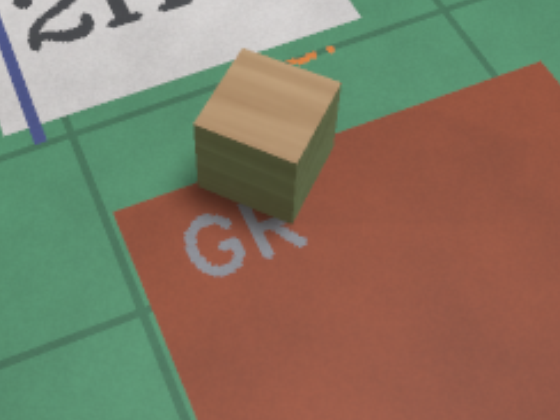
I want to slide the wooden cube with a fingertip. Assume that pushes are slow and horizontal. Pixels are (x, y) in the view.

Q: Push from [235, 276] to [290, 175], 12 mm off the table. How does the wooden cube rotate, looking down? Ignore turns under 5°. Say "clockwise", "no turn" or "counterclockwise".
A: counterclockwise

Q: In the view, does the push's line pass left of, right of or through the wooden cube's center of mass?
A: Right of it

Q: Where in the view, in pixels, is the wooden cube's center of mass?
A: [267, 136]

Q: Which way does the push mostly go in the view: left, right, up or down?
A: up
